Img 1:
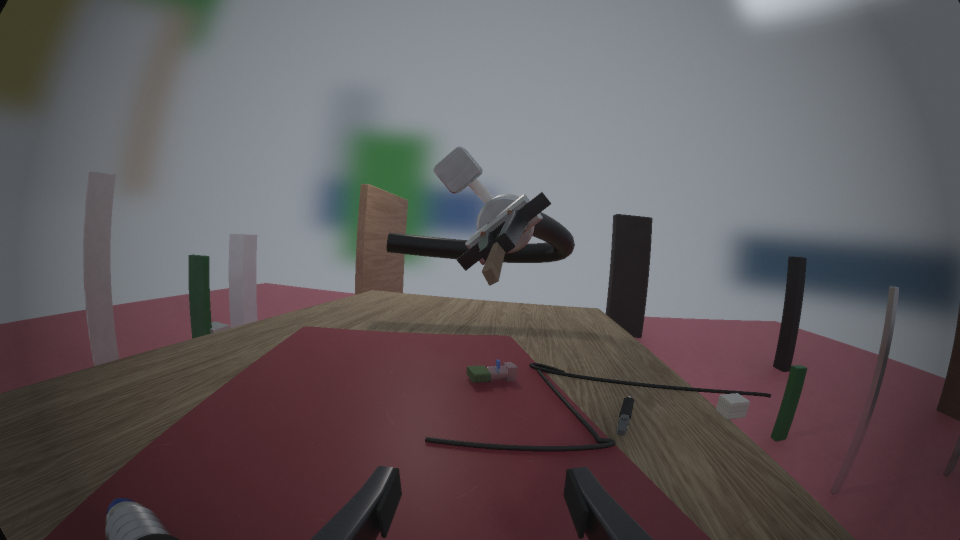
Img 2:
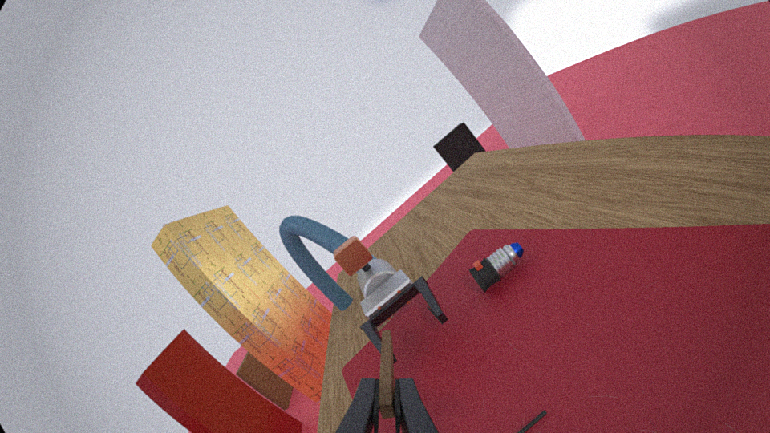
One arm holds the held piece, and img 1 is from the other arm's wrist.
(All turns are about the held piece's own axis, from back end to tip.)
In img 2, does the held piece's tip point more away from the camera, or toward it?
away
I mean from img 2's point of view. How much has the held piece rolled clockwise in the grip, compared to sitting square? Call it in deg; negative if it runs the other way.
-11
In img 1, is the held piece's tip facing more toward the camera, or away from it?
toward
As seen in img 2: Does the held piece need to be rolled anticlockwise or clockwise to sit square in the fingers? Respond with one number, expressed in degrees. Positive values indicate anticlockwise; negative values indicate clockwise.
-11
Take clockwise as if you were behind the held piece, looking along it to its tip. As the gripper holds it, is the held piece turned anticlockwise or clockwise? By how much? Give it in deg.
11 degrees anticlockwise
